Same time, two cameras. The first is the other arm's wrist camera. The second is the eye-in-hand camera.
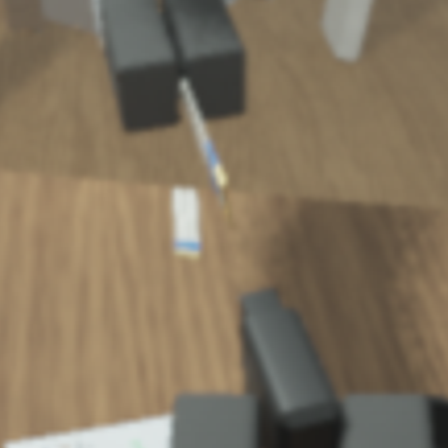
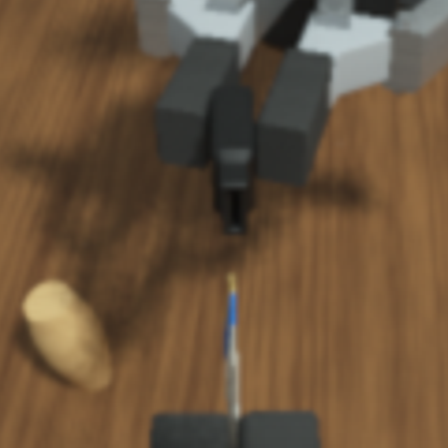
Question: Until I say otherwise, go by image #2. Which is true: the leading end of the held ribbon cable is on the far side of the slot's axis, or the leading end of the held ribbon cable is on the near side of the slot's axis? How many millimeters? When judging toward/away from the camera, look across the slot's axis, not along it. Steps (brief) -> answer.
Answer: Image #2: tip at x=228, y=294, slot at x=234, y=211
Image #1: tip at x=228, y=207, slot at x=258, y=327
Let g be the gap along the axis, d the offset away from image #2's camera, and s the offset to the right in image #2
s ≈ -1.2 mm
In image #2 it looks 12.3 mm out along the axis: 0.74 g + 0.67 d = 12.3
In image #1 it looks 17.2 mm out along the axis: 0.68 g - 0.71 d + 0.18 s = 17.2
Solving: g = 20.8 mm, d = -4.6 mm
=> near side, 4.6 mm
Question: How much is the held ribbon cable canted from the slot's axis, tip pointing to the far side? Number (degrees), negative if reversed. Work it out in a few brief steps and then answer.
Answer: If it were straight, the held ribbon cable would be seen about 53° from end-on
It's seen about 46° from end-on
Its tail end leans 53 - 46 = 7° to the near side, so its tip points to the far side
=> 7
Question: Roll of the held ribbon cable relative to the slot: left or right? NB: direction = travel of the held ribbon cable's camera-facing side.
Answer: right
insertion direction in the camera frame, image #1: [0.23, 0.46, -0.86]
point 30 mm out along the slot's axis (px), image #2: x=238, y=363
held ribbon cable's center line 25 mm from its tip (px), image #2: x=233, y=432
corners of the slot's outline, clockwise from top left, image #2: x=230, y=191, x=238, y=191, x=238, y=229, x=231, y=229
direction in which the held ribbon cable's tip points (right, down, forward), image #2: [0.01, -0.61, 0.79]
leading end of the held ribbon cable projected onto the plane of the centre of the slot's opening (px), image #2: x=227, y=191
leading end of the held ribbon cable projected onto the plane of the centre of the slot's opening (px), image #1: x=266, y=297
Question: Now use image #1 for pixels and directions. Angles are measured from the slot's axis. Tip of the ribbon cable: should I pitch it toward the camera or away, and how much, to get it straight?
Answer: Toward, 7°
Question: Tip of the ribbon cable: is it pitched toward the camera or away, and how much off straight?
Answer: Away, 7°
